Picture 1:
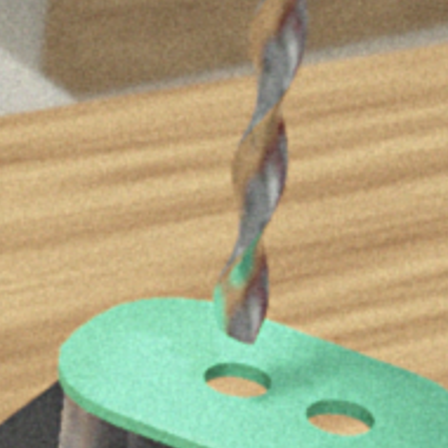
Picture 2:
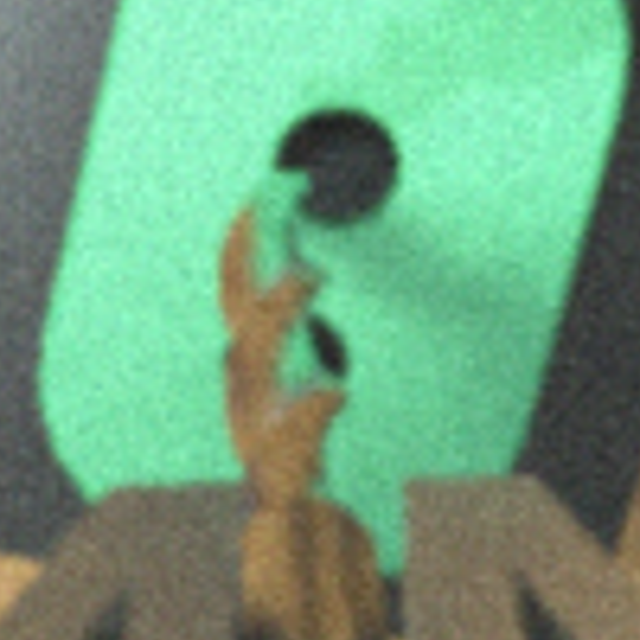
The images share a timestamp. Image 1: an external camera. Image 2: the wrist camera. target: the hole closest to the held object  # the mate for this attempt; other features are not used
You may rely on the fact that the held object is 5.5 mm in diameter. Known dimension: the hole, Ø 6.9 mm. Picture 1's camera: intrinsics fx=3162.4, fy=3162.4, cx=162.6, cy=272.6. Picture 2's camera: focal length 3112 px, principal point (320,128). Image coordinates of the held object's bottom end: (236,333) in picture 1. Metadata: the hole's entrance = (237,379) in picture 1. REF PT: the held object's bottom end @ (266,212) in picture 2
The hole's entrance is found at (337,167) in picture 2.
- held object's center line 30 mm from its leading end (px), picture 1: (276,47)
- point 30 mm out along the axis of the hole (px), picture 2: (347,392)
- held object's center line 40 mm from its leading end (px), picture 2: (306,569)
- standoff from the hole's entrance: 7.1 mm
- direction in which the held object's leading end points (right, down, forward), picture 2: [-0.05, -0.31, 0.95]
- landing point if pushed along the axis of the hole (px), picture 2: (267,166)

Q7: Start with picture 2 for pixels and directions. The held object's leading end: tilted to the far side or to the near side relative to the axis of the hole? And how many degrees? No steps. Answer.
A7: near side, 0.1 deg
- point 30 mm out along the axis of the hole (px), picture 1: (273,106)
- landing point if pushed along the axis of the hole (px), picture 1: (227,395)

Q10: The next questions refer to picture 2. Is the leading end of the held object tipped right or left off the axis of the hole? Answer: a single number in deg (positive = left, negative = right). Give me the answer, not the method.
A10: 2.6

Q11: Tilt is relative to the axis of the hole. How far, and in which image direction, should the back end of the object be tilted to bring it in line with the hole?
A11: 2.6° to the left
